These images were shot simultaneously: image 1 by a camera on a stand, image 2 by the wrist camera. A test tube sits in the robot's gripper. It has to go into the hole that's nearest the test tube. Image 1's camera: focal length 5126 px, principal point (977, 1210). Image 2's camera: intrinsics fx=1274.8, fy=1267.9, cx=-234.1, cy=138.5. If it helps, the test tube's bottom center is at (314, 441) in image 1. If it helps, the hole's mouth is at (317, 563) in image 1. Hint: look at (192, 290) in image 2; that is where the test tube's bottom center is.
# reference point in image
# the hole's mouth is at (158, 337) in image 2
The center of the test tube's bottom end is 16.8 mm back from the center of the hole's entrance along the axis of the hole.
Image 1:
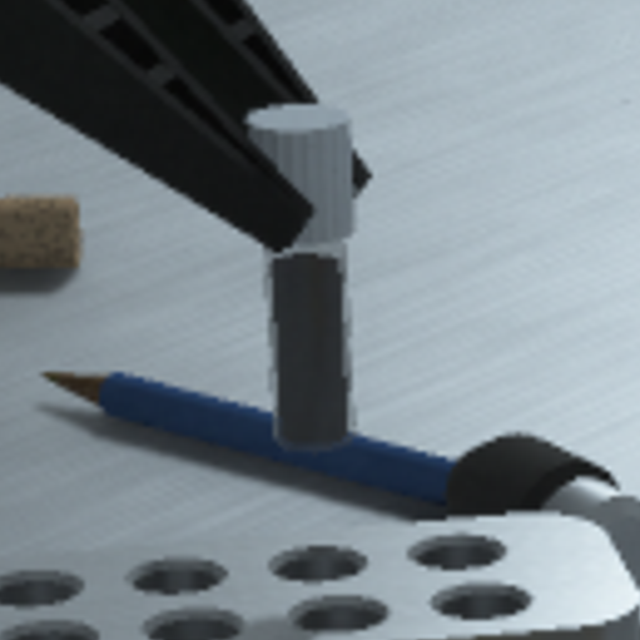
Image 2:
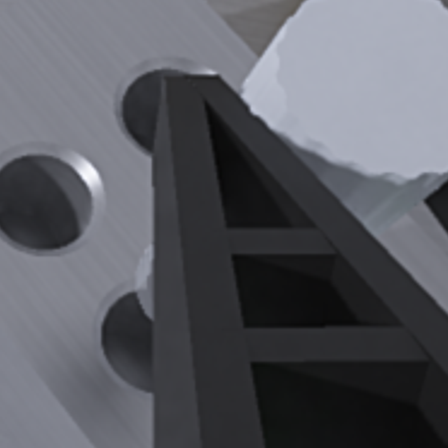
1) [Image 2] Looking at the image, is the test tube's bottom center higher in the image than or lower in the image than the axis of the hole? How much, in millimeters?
lower, 0.1 mm
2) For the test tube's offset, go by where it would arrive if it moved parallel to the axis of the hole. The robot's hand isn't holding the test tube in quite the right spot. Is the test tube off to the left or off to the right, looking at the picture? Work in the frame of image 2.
It's off to the left.
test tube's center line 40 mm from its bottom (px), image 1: (299, 144)
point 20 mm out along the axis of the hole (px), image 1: (309, 421)
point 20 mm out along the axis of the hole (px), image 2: (217, 279)
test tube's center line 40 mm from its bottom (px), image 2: (364, 101)
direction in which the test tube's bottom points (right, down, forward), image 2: [0.03, 0.41, 0.91]
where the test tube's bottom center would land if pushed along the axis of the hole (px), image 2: (145, 338)
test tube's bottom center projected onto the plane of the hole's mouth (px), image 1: (321, 560)
